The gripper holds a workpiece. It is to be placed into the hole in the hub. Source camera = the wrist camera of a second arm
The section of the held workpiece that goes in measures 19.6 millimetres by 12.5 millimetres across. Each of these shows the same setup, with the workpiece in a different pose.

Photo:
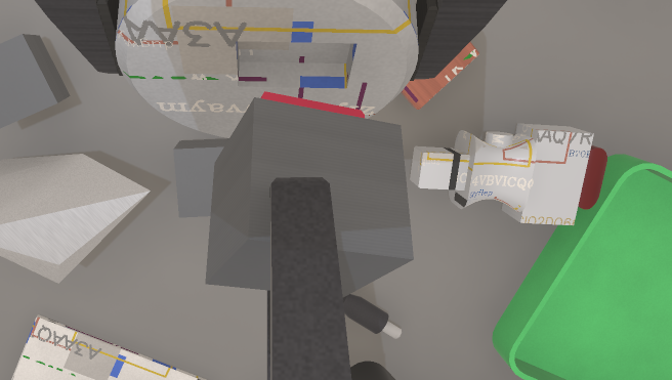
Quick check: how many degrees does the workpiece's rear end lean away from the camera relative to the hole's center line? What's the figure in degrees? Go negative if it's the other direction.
0.0

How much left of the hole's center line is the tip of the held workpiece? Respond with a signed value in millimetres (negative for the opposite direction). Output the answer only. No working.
-1

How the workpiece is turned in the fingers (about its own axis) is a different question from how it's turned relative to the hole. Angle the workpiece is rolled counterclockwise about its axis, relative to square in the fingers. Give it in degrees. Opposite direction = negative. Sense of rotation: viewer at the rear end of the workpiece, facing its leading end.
-17.9

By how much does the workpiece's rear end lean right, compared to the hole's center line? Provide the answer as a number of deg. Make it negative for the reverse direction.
0.0

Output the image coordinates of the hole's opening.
(294, 66)

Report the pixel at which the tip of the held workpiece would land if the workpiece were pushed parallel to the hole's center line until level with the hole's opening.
(301, 60)

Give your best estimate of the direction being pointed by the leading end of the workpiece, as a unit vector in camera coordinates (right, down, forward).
[0.01, -0.95, 0.31]

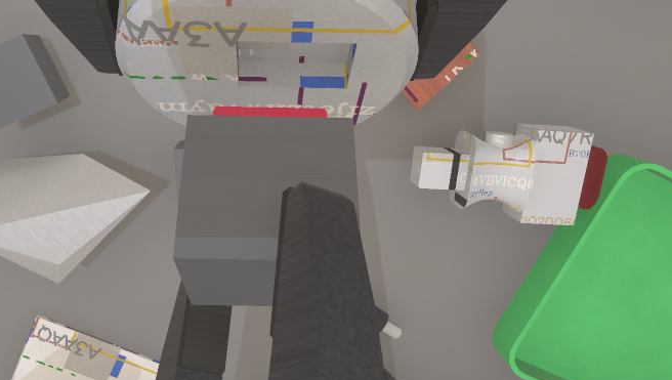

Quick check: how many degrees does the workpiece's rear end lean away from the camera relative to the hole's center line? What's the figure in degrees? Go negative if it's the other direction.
-1.2

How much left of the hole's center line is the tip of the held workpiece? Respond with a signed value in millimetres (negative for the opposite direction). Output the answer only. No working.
5

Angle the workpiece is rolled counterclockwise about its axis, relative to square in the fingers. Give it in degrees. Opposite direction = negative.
26.9

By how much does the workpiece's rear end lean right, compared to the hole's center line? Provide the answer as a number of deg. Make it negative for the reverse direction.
-0.2

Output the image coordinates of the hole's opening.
(294, 66)

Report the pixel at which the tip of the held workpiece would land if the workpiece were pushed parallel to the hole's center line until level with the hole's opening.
(271, 51)

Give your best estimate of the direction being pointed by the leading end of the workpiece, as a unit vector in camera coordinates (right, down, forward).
[0.02, -0.95, 0.33]

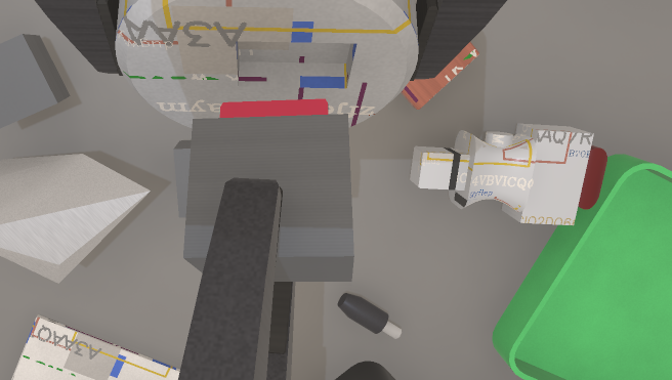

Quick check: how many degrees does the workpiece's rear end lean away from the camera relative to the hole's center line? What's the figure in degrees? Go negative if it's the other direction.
7.0

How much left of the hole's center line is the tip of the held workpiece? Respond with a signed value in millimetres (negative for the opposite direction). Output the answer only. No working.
3

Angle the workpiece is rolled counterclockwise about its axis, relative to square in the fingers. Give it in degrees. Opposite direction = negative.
0.0

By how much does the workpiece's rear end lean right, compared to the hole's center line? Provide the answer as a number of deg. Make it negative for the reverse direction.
0.0

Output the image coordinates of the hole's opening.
(294, 66)

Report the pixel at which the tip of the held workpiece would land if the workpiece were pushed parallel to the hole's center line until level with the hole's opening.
(277, 66)

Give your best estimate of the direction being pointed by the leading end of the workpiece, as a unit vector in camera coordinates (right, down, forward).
[0.01, -0.98, 0.19]

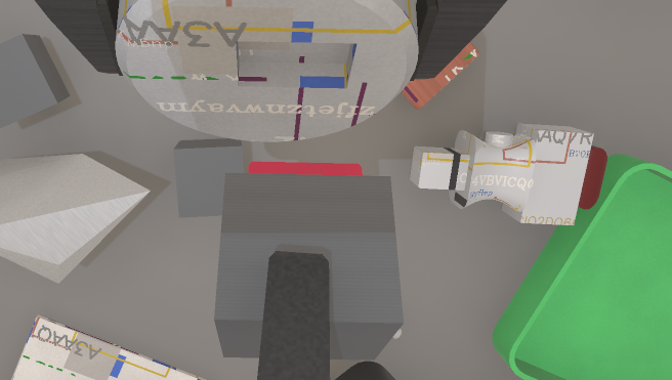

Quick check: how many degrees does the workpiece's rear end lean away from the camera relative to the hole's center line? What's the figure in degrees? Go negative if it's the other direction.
-2.6

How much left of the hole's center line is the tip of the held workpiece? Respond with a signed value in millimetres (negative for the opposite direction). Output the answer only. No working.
-2

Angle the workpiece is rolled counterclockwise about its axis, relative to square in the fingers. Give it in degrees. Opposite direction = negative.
0.0

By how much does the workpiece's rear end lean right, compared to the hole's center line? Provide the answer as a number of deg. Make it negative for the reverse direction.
-0.1

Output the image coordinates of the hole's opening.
(294, 66)

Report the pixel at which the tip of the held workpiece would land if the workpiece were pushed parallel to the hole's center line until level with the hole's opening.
(302, 62)

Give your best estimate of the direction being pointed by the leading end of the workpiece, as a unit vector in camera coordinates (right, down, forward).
[0.02, -0.94, 0.35]

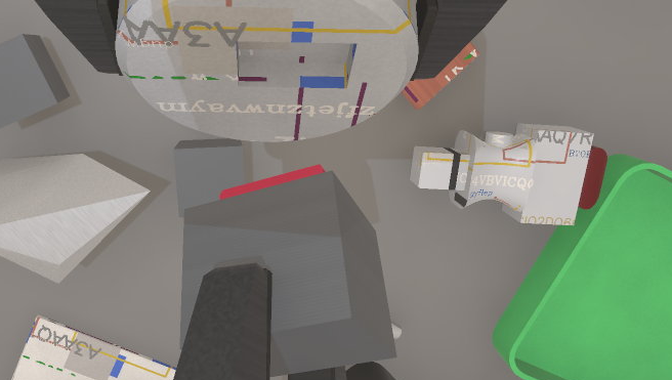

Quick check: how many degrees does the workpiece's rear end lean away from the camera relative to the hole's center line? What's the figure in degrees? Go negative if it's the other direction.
-5.1

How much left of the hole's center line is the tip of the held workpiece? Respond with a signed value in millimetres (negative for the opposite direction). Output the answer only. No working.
2

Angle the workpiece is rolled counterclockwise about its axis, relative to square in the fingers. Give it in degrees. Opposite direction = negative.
0.0

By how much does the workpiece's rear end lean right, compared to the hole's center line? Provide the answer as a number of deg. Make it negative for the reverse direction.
4.2

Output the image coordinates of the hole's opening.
(294, 66)

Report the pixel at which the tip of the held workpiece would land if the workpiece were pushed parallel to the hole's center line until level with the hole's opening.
(283, 66)

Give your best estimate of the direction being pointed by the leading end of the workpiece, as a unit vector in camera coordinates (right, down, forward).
[-0.06, -0.92, 0.39]
